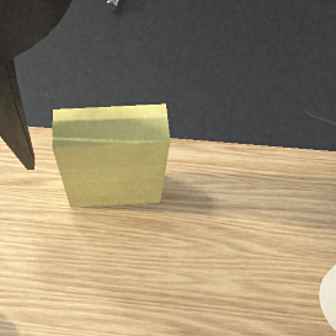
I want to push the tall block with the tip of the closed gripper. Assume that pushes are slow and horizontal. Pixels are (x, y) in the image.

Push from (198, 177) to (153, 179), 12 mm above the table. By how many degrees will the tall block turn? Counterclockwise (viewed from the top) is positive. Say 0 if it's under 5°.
0
